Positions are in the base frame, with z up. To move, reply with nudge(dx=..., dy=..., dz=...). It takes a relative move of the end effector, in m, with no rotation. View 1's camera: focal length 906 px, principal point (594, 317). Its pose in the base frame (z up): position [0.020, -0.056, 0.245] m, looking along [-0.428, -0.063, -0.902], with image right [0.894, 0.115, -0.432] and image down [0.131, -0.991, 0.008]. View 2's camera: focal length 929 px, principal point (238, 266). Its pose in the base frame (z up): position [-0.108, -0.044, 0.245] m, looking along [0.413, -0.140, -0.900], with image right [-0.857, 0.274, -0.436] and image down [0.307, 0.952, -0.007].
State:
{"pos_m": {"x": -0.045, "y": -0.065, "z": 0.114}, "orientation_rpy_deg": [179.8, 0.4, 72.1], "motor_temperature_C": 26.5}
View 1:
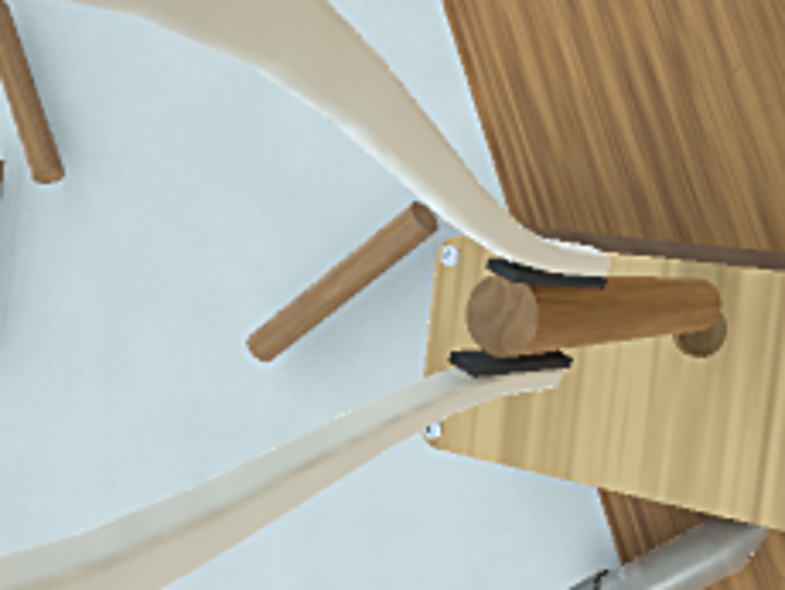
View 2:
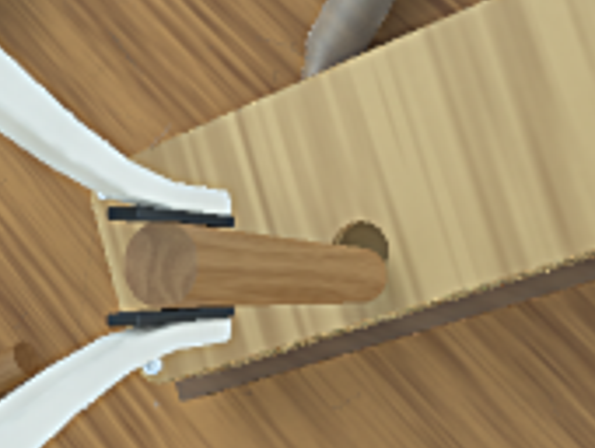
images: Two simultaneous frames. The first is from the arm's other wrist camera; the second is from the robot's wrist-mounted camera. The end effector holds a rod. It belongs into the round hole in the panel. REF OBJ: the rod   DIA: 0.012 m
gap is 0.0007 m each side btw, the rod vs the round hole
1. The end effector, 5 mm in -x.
nudge(dx=-0.005, dy=0.000, dz=0.000)
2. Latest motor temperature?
26.5 C
